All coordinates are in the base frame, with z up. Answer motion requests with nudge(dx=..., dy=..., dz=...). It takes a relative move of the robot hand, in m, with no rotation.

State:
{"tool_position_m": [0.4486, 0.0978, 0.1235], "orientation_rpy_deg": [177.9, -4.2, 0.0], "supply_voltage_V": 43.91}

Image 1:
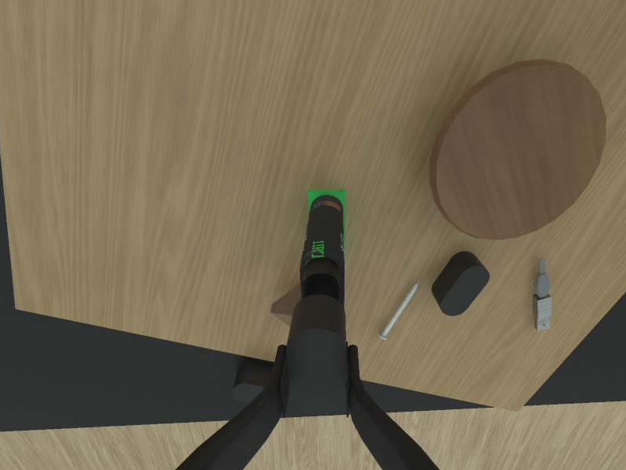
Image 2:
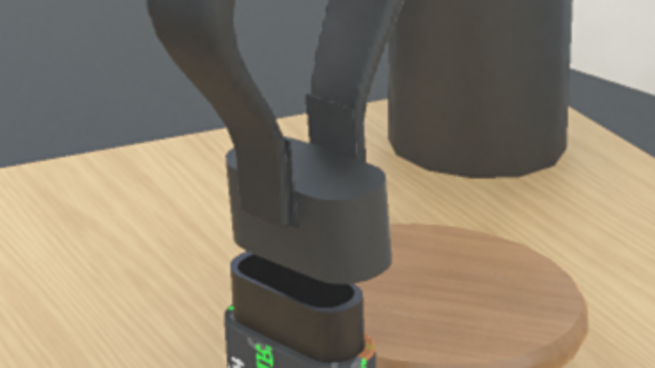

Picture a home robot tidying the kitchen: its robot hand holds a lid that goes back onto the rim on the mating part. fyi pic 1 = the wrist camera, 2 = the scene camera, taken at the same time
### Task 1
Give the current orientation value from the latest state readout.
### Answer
[177.9, -4.2, 0.0]
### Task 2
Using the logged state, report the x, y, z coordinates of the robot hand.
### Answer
[0.4486, 0.0978, 0.1235]
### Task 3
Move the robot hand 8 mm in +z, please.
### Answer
nudge(dx=0.0000, dy=0.0000, dz=0.0080)
